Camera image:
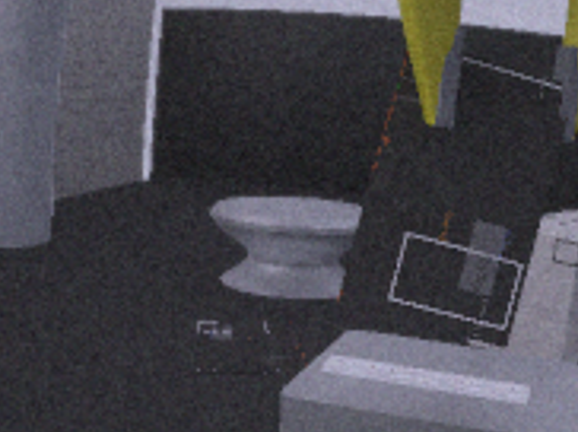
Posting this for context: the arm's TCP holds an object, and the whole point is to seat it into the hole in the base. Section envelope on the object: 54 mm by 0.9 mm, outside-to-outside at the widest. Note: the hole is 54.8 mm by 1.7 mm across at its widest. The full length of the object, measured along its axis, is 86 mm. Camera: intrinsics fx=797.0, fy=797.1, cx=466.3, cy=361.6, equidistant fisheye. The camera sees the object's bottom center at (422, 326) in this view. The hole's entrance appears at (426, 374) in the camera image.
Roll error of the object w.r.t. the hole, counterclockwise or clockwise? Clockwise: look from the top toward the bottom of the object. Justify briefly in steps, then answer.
Across its bottom, its midline runs from (341, 305) to (502, 347)
Matched to the hole, that would run from (343, 305) to (503, 348)
So it's rolled about 14° counterclockwise
Answer: Counterclockwise
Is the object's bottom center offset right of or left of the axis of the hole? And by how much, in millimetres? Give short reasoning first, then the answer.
Bottom at (422, 326), hole at (426, 374)
Gap along the axis ≈ 13.0 mm
Pushed straight in, it lands at (418, 366)
Its miss has a component of 9.1 px left
Scale that way ≈ 3.26 px/mm
Offset = 9.1 / 3.26 = 2.8 mm
Answer: Left, 2.8 mm
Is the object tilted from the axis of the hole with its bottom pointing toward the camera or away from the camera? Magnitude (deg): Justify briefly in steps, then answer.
If it were straight, the object would be seen about 74° from end-on
It's seen about 87° from end-on
Its top leans 87 - 74 = 13° away from the camera, so its bottom points toward the camera
Answer: Toward, 13 degrees
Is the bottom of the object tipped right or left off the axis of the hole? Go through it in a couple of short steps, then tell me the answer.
Bottom at (422, 326)
50 mm back along its center line: (465, 169)
If it were straight, that would be at (440, 163)
The difference has a component of 25.7 px right
At about 3.35 px/mm, that's 25.7 / 3.35 = 7.7 mm
Its top leans asin(7.7 / 50) = 9° that way, so its bottom points left
Answer: Left
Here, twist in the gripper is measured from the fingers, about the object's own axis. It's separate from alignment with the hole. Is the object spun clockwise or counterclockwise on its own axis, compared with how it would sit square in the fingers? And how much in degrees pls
Clockwise, 13 degrees
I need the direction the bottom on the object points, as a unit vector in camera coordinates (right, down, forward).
[-0.26, 0.96, 0.09]
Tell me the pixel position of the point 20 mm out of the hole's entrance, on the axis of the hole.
(433, 311)
